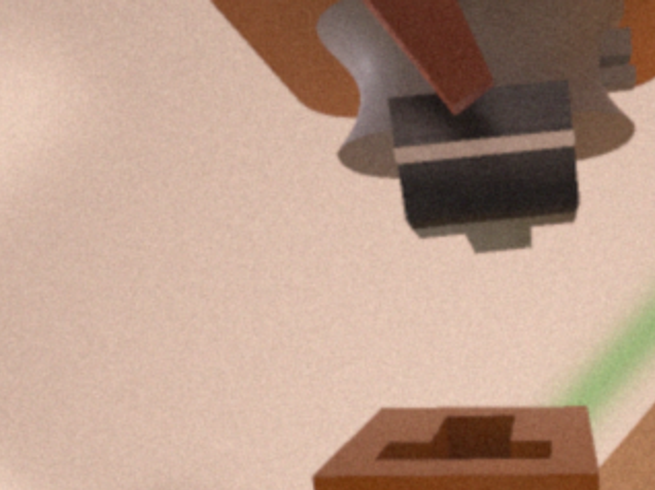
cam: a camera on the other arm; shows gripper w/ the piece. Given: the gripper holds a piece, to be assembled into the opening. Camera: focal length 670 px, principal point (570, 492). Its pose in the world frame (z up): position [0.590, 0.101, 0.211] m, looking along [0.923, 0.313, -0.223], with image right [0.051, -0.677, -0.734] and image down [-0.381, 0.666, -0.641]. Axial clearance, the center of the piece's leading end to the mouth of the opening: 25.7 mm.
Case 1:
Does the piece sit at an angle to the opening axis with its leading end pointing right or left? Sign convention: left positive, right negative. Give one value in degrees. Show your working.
Leading end at (499, 237)
20 mm back along its center line: (478, 65)
If it were straight, that would be at (492, 52)
The difference has a component of 13.9 px left
At about 8.5 px/mm, that's 13.9 / 8.5 = 1.6 mm
Its tail end leans asin(1.6 / 20) = 5° that way, so its leading end points right
=> -5
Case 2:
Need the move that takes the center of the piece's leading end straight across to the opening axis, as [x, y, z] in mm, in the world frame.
[-0.8, 3.2, 3.4]
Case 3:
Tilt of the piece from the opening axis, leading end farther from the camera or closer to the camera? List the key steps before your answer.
If it were straight, the piece would be seen about 90° from end-on
It's seen about 101° from end-on
Its tail end leans 101 - 90 = 11° farther from the camera, so its leading end points closer to the camera
=> Closer
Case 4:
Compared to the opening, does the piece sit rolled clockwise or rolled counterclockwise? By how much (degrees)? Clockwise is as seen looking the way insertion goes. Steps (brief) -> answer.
Across its leading end, its midline runs from (425, 245) to (572, 229)
Matched to the opening, that would run from (426, 245) to (572, 229)
So it's rolled about 2° counterclockwise
=> Counterclockwise, 2°
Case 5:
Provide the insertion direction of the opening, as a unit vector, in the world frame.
[-0.03, 0.73, -0.68]
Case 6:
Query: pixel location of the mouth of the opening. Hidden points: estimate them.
(472, 435)
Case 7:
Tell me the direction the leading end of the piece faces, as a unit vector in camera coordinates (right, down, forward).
[0.11, 0.98, 0.18]
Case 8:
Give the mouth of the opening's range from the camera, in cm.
9.5 cm
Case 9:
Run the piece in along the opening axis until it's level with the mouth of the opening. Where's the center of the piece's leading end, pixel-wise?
(507, 433)
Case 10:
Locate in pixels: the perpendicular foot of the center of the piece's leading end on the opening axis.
(461, 237)
